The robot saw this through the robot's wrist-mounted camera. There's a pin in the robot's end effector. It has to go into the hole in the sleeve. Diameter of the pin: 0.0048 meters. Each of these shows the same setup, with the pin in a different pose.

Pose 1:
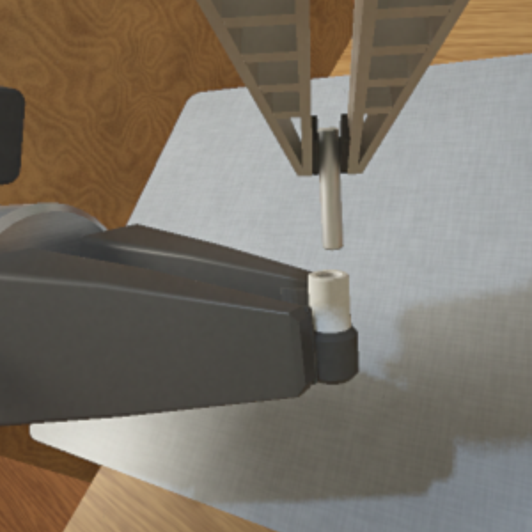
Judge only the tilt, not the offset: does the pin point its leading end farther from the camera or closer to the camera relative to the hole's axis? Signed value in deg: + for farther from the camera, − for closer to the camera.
0
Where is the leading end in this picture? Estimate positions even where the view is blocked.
(333, 248)
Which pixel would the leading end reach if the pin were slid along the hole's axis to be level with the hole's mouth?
(334, 274)

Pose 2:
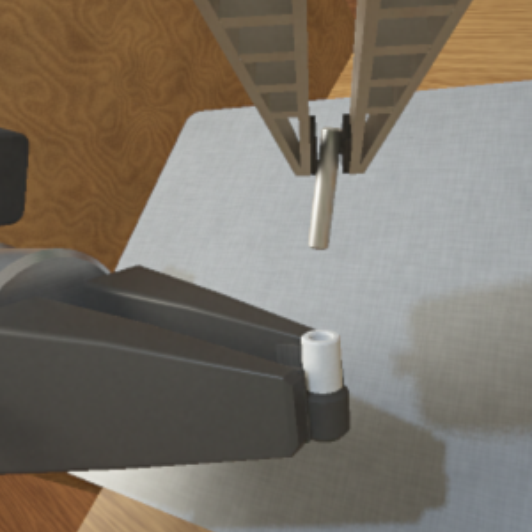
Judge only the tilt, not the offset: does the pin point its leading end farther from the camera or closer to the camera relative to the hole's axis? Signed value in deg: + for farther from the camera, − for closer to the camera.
-1
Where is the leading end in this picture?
(318, 248)
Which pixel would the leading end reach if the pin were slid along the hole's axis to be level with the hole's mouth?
(322, 344)

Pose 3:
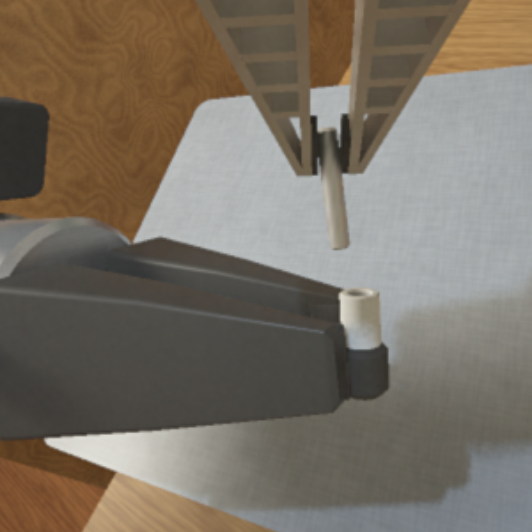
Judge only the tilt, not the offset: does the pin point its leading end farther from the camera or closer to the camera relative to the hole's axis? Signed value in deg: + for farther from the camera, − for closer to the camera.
+3
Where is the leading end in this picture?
(340, 247)
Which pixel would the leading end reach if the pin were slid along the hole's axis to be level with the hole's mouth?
(342, 296)

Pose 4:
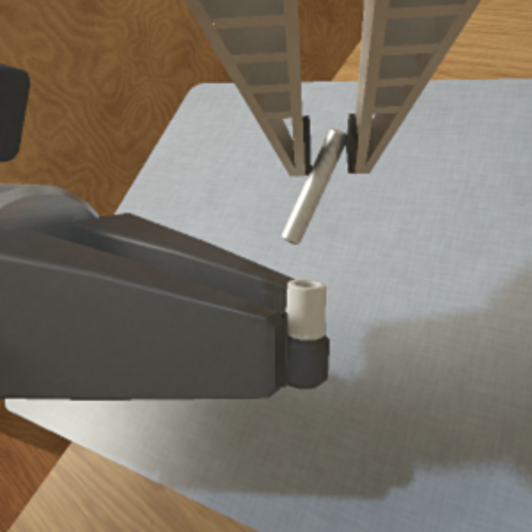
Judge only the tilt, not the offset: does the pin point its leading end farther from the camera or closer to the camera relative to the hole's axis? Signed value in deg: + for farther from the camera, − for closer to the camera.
+2
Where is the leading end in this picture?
(289, 240)
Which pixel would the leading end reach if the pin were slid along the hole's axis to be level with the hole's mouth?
(287, 287)

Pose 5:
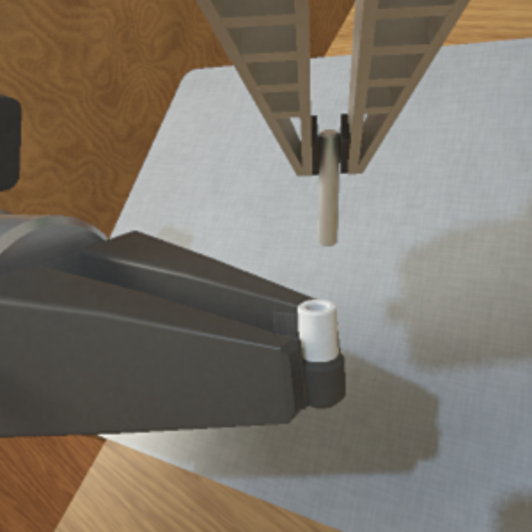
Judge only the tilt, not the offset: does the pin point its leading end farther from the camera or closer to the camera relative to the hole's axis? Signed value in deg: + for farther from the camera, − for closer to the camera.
+12
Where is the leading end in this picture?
(327, 243)
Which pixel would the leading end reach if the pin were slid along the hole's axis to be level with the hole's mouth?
(330, 305)

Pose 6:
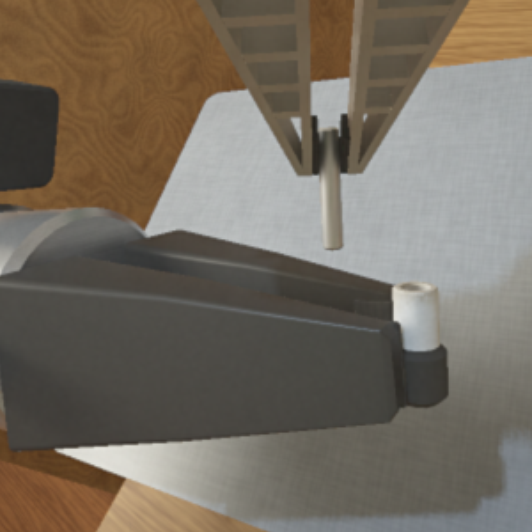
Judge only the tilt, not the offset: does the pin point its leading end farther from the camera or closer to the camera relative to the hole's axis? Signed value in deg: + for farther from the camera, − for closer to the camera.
0
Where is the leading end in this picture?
(333, 248)
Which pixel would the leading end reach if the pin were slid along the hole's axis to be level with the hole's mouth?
(334, 277)

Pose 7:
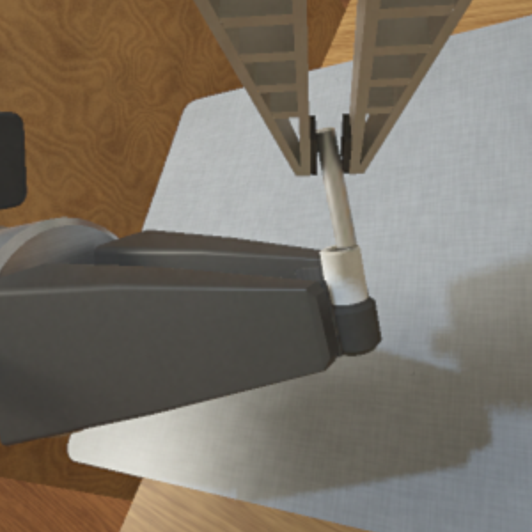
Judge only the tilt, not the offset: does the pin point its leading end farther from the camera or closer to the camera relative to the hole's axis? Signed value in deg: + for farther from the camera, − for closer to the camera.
+2
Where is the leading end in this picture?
(347, 246)
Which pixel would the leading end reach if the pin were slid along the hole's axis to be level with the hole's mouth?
(347, 247)

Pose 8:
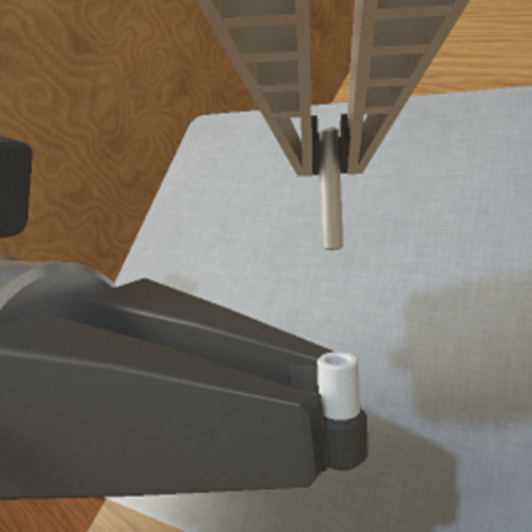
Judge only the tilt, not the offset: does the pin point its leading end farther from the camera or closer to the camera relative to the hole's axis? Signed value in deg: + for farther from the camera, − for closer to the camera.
0
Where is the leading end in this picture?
(333, 248)
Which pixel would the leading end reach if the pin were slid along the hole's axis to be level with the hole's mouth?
(337, 359)
